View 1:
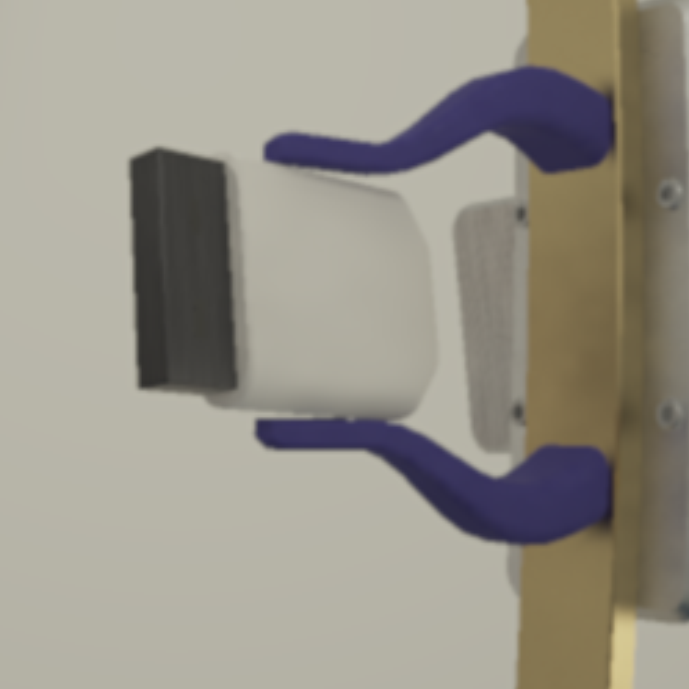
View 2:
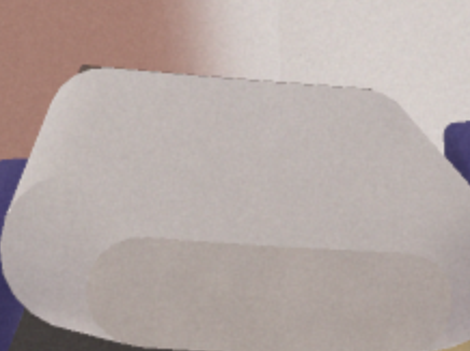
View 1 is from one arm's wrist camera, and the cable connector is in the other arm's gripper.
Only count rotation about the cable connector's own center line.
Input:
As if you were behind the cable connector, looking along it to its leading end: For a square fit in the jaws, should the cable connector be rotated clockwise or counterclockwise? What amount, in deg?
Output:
10° counterclockwise
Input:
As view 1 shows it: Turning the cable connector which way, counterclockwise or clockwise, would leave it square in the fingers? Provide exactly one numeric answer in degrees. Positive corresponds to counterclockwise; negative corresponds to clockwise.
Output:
-10
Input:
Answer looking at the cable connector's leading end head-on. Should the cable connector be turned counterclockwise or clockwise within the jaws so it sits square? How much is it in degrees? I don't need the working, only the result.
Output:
10° clockwise
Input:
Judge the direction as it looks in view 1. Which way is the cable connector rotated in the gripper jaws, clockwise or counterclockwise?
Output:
counterclockwise
